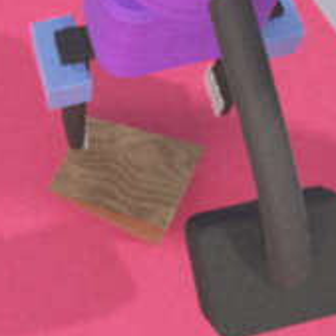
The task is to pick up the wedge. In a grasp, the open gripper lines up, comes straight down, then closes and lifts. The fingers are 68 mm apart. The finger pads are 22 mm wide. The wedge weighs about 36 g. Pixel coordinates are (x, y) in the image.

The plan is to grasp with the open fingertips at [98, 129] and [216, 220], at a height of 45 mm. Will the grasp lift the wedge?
No
